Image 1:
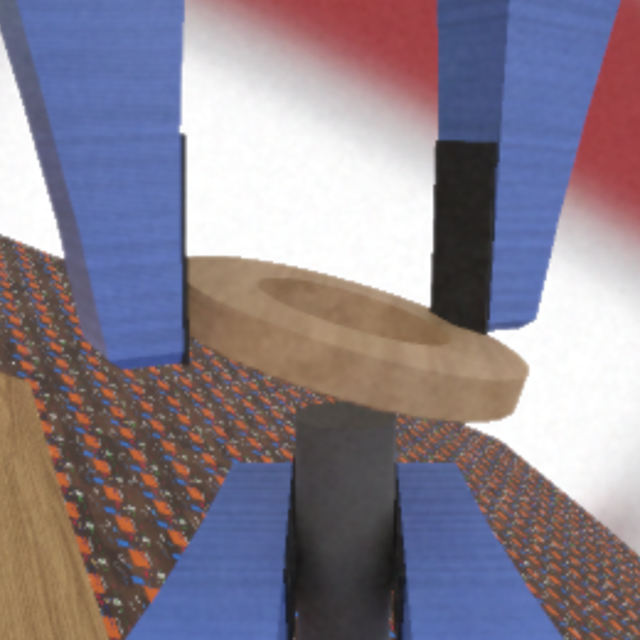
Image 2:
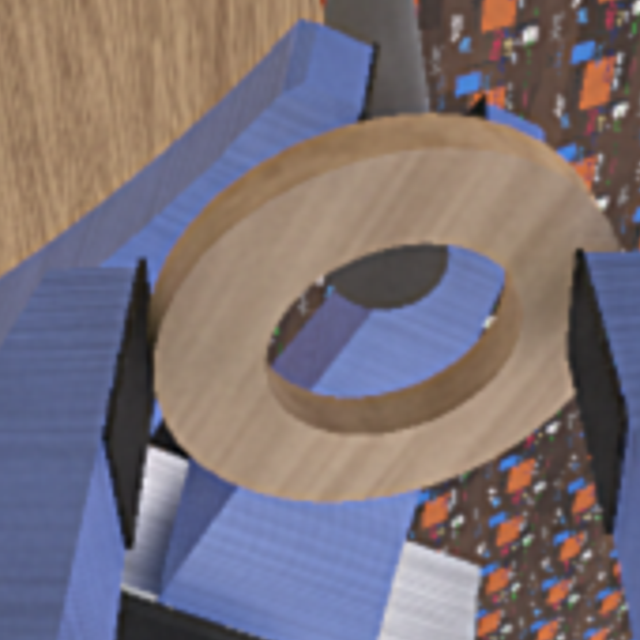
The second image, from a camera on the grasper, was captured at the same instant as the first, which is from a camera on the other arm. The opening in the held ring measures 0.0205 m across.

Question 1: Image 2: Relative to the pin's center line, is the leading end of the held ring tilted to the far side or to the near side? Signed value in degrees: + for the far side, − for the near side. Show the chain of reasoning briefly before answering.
Leading end at (381, 307)
10 mm back along its center line: (416, 398)
If it were straight, that would be at (385, 385)
The difference has a component of 17.5 px to the far side
At about 10.57 px/mm, that's 17.5 / 10.57 = 1.7 mm
Its back end leans asin(1.7 / 10) = 10° that way, so its leading end points to the near side
Answer: -10

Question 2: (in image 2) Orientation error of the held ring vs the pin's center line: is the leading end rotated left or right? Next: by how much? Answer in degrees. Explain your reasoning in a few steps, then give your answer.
Leading end at (381, 307)
10 mm back along its center line: (416, 398)
If it were straight, that would be at (385, 385)
The difference has a component of 30.3 px right
At about 13.6 px/mm, that's 30.3 / 13.6 = 2.2 mm
Its back end leans asin(2.2 / 10) = 13° that way, so its leading end points left
Answer: 13° left
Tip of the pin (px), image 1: (345, 414)
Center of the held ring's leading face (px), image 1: (342, 349)
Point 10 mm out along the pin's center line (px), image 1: (346, 320)
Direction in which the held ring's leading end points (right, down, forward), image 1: [-0.28, 0.89, 0.34]
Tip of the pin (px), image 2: (384, 257)
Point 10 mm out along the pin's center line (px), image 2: (389, 327)
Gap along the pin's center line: 7.1 mm
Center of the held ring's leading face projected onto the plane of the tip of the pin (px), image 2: (379, 258)
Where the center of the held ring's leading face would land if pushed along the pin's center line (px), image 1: (342, 415)

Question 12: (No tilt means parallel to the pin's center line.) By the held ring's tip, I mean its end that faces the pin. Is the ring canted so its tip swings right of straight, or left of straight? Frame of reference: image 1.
Left

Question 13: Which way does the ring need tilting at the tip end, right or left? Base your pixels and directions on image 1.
Right
